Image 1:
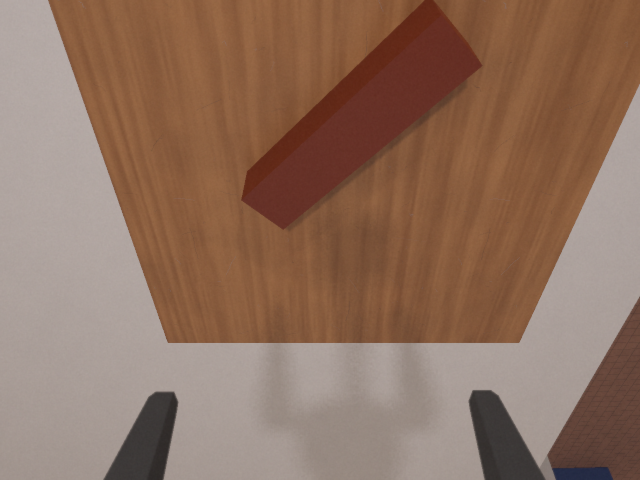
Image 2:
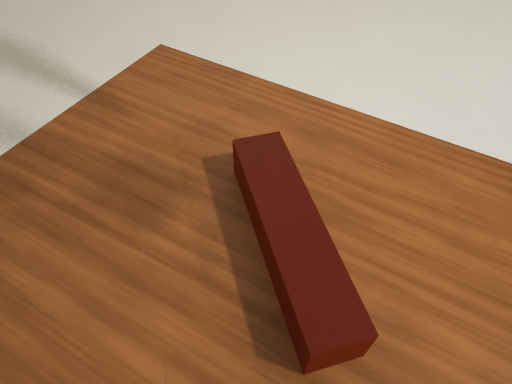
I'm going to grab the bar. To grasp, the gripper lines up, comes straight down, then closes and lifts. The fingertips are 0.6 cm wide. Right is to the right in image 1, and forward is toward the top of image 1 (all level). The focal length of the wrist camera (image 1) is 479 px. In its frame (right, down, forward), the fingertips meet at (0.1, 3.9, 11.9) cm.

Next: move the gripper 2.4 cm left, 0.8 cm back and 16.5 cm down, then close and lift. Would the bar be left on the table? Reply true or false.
true
